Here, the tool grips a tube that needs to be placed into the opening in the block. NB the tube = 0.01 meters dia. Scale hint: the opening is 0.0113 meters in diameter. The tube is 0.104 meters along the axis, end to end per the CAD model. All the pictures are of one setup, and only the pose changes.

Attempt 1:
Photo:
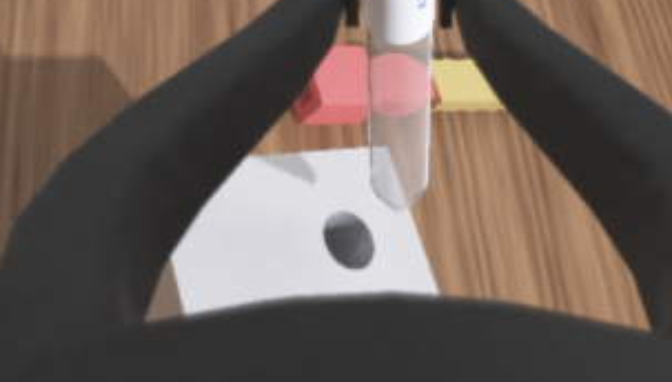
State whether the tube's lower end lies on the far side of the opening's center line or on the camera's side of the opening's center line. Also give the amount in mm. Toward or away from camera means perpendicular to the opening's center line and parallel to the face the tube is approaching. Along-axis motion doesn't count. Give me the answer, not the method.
2.7 mm to the far side
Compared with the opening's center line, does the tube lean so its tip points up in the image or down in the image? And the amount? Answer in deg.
25° down
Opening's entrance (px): (349, 240)
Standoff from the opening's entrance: 12.5 mm

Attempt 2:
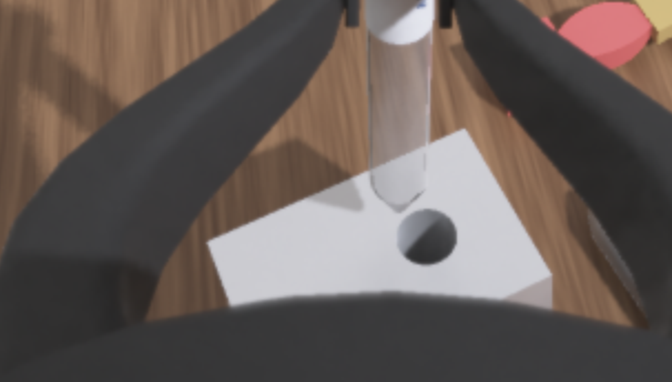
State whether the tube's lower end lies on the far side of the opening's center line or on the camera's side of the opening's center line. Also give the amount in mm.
0.8 mm to the far side
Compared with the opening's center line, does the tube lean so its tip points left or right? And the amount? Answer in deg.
5° left
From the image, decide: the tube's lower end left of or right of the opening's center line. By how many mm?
4.2 mm left
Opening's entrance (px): (426, 236)
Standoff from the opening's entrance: 10.4 mm

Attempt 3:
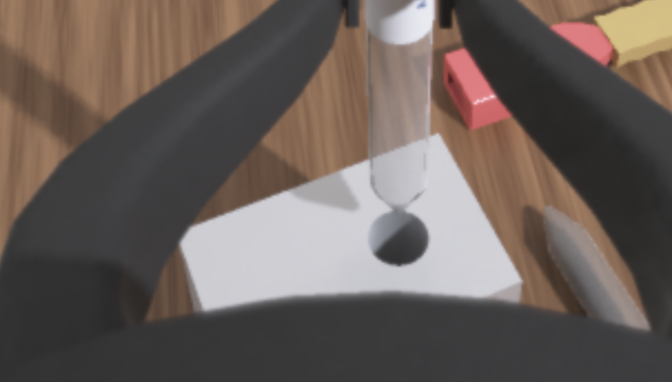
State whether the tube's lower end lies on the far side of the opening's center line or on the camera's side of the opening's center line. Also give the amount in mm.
0.0 mm
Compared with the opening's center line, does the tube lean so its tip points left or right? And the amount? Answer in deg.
0°
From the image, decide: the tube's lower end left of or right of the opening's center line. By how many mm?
0.0 mm
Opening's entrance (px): (398, 237)
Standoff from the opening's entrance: 10.4 mm
